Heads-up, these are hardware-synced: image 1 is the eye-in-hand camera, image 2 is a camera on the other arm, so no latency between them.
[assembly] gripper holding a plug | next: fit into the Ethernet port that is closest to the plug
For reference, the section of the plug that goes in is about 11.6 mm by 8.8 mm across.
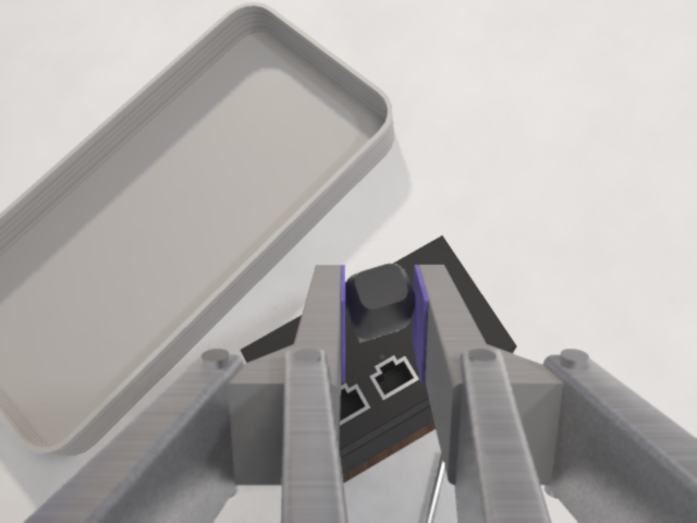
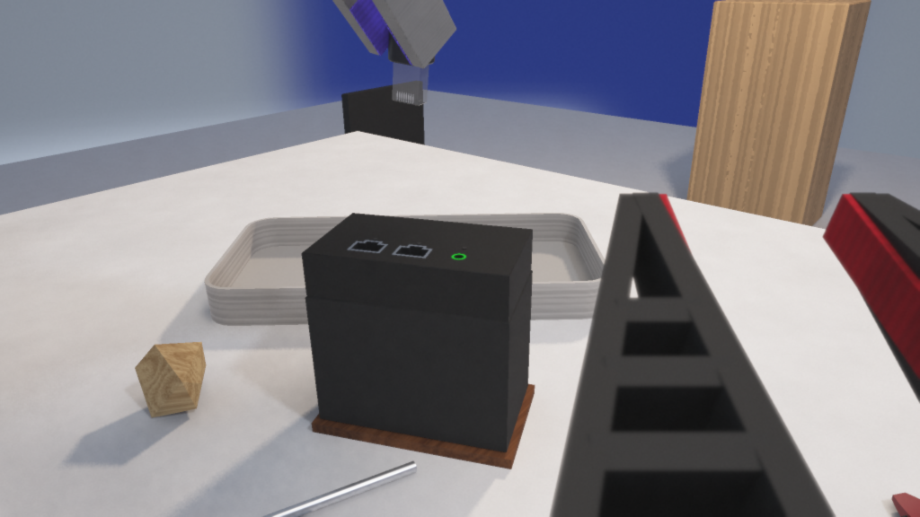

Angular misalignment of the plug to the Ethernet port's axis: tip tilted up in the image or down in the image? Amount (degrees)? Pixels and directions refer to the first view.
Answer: 1.2° down
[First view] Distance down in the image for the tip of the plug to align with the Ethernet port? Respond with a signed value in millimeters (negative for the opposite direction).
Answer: 3.9
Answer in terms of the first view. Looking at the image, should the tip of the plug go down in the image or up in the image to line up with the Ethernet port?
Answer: Down
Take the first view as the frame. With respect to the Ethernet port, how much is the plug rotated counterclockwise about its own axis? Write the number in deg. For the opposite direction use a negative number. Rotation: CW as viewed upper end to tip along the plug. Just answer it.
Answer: -11.1
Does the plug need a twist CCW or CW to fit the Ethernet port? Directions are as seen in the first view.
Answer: It needs an 11.1° twist CCW.
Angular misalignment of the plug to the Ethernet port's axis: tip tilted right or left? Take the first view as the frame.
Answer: Left
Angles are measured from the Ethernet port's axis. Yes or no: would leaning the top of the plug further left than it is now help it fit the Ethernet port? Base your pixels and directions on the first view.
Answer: yes
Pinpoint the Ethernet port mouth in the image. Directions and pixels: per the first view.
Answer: (394, 377)
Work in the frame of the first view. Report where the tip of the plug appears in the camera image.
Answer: (375, 325)
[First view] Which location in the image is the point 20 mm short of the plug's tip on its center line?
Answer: (378, 304)
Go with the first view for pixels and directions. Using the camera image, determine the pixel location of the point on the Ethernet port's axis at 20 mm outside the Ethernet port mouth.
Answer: (391, 367)
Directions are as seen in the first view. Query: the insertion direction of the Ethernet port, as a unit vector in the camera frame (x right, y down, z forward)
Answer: [0.11, 0.34, 0.94]
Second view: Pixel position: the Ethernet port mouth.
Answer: (412, 251)
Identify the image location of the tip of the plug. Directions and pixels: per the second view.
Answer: (409, 101)
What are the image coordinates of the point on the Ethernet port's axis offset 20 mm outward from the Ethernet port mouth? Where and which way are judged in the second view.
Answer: (410, 206)
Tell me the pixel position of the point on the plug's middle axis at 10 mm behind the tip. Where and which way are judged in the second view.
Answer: (410, 75)
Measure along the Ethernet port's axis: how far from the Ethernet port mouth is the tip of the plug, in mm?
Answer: 61.0 mm
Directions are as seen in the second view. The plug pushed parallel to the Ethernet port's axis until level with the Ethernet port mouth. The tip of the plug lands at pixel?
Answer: (415, 247)
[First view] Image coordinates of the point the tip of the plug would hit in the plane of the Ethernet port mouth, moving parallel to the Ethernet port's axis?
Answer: (387, 367)
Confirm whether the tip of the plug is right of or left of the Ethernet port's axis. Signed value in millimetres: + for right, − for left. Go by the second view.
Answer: 1.4
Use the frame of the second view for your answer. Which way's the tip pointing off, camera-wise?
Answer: Away from the camera.
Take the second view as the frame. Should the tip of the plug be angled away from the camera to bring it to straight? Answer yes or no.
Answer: no
